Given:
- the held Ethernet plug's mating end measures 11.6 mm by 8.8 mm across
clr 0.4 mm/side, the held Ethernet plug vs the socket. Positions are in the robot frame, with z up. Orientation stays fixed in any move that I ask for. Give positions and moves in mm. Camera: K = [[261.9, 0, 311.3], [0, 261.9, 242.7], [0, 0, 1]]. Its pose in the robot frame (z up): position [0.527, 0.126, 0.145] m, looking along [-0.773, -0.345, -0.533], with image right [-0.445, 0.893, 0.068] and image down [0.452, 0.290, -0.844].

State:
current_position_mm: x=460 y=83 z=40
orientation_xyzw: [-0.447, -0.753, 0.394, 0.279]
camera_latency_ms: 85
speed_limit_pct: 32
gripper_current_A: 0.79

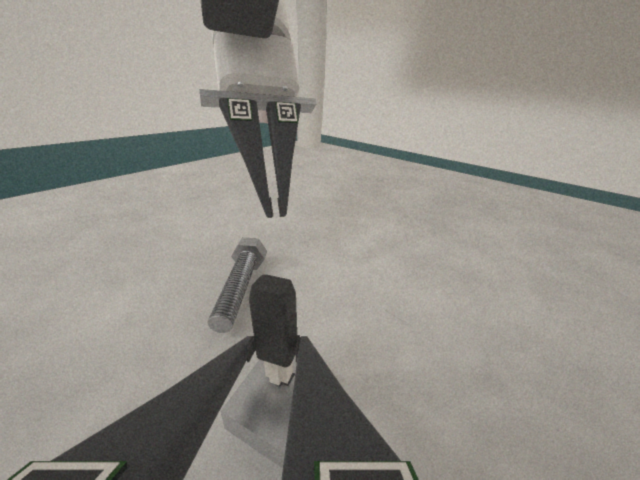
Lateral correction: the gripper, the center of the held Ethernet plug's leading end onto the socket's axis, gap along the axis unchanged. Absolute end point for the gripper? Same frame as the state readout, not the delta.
x=458 y=83 z=40

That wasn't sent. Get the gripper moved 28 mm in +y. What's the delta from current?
x=0 y=28 z=0
